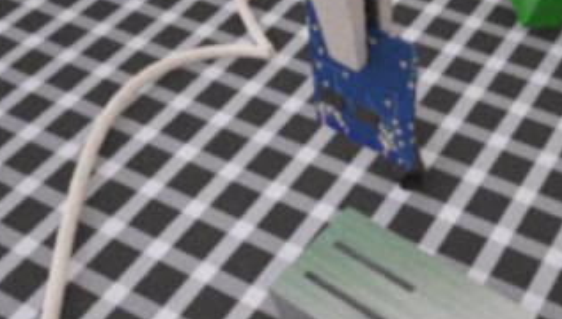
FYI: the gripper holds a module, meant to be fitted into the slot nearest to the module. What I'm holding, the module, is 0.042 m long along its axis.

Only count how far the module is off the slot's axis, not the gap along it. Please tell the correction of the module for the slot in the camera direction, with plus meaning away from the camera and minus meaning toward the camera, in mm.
-4 mm
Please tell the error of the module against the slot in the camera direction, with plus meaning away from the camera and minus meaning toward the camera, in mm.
+4 mm
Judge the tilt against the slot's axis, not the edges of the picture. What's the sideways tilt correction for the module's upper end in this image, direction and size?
Left, 4.9°
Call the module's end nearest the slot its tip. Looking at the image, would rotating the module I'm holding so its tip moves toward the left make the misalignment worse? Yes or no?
Yes
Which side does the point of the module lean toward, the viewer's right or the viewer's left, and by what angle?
The viewer's left, 4.9°
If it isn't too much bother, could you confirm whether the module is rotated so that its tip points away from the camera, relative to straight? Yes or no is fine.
No
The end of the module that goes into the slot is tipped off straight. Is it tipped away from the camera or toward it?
toward
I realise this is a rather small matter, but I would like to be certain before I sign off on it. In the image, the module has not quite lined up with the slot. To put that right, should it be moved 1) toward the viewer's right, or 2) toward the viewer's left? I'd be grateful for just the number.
2
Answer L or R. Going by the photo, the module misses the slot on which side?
R
